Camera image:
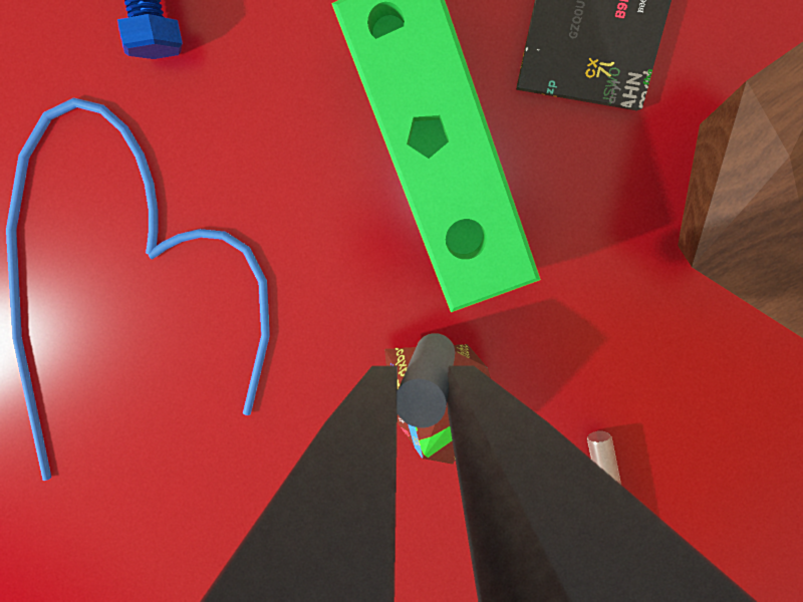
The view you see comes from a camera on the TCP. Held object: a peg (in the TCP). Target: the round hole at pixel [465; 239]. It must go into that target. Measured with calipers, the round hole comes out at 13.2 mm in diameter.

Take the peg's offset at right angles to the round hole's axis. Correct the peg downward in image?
No
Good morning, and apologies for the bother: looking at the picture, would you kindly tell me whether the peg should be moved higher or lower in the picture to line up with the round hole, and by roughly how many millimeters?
Higher, by 31.5 mm
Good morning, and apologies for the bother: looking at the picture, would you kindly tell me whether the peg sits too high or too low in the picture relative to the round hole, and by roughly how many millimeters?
Too low, by 31.5 mm
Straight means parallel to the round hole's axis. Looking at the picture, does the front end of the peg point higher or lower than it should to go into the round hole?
lower
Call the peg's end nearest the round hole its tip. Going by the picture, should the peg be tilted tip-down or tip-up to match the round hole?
tip-up
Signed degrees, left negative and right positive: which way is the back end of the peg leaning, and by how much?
-5°
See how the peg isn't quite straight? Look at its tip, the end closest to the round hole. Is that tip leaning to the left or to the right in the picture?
Right
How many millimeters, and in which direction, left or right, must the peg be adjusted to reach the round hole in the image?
9.4 mm, right
